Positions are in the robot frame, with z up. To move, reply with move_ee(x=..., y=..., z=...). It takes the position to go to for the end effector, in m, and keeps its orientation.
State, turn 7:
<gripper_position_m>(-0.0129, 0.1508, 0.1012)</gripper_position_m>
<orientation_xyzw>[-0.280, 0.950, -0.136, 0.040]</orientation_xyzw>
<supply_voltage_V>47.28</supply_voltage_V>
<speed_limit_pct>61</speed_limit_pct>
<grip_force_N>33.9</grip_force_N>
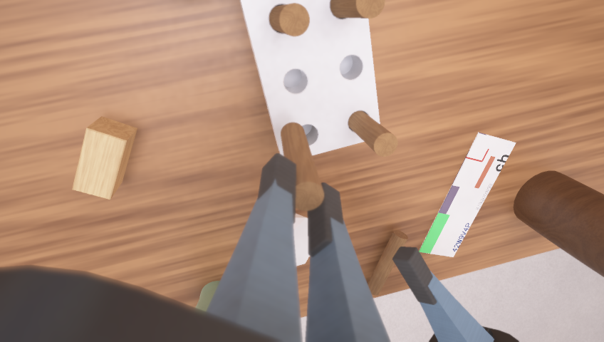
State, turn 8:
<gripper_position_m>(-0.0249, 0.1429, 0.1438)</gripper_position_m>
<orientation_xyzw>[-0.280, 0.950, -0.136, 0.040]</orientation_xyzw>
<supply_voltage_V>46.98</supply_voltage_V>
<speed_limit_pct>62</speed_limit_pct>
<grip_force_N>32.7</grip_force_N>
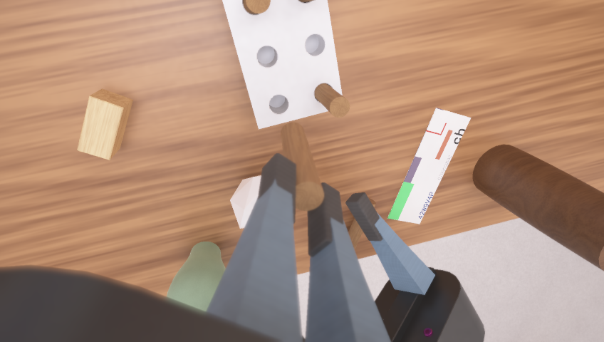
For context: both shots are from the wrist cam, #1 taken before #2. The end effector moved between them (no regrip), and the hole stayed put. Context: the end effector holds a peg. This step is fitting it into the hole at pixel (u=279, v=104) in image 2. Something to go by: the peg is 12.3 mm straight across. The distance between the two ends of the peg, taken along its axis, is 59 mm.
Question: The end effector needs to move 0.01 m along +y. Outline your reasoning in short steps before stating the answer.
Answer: Now at (-0.0249, 0.1429, 0.1438)
Move by (0.0000, 0.0100, 0.0000)
x: -0.0249 + 0.0000 = -0.0249
y: 0.1429 + 0.0100 = 0.1529
z: 0.1438 + 0.0000 = 0.1438
So: move_ee(x=-0.0249, y=0.1529, z=0.1438)
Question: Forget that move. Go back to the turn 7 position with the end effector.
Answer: move_ee(x=-0.0129, y=0.1508, z=0.1012)
